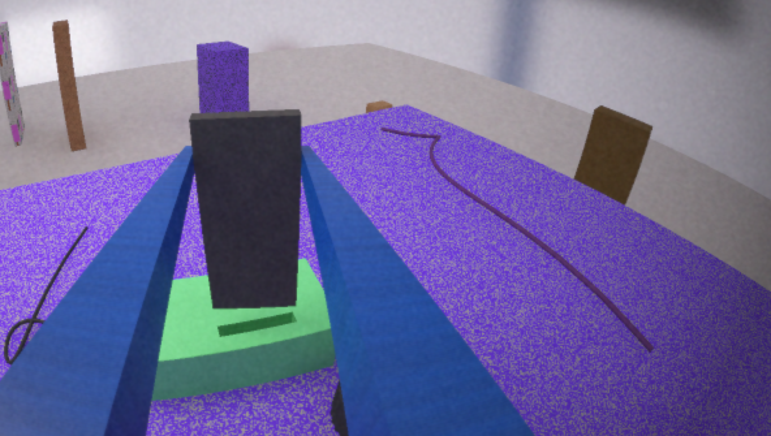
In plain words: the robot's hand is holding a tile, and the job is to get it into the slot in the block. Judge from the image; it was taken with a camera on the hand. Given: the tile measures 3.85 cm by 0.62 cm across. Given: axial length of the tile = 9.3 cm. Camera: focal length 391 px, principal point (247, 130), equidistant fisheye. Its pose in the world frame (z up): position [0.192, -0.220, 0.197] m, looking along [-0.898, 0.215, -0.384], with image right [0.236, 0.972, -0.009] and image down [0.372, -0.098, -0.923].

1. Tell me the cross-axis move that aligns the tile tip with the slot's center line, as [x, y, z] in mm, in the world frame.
[-1.5, 2.0, 0.0]
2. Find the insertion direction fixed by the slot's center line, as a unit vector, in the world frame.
[0.00, 0.00, -1.00]
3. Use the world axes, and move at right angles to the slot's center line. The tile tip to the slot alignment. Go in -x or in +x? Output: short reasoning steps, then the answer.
Move right ≈ 1.5 mm, along [0.26, 0.97, 0.00]
Move away from the camera ≈ 1.9 mm, along [-0.97, 0.26, 0.00]
x: 1.5 × 0.26 + 1.9 × -0.97 = -1.5 mm
So: -x
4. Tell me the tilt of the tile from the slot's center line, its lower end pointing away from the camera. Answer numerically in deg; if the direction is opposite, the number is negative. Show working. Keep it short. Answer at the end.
If it were straight, the tile would be seen about 42° from end-on
It's seen about 43° from end-on
Its top leans 43 - 42 = 1° away from the camera, so its lower end points toward the camera
So: -1
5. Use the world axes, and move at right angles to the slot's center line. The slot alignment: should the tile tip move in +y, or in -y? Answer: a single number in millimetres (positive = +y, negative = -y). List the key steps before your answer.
Move right ≈ 1.5 mm, along [0.26, 0.97, 0.00]
Move away from the camera ≈ 1.9 mm, along [-0.97, 0.26, 0.00]
y: 1.5 × 0.97 + 1.9 × 0.26 = 1.9 mm
So: 1.9
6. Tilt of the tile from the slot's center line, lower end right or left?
Right
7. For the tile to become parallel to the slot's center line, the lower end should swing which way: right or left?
Left
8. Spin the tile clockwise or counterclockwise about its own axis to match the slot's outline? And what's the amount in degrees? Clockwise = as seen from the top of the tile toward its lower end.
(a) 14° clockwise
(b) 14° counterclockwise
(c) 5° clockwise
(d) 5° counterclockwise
b
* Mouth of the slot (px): (257, 324)
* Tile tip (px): (254, 303)
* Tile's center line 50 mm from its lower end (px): (250, 217)
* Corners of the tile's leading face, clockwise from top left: (213, 299), (295, 297), (296, 306), (212, 309)
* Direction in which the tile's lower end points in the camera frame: [0.04, 0.93, 0.37]
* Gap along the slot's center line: 18.3 mm
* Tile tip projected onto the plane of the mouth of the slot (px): (254, 327)
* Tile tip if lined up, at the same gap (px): (257, 300)
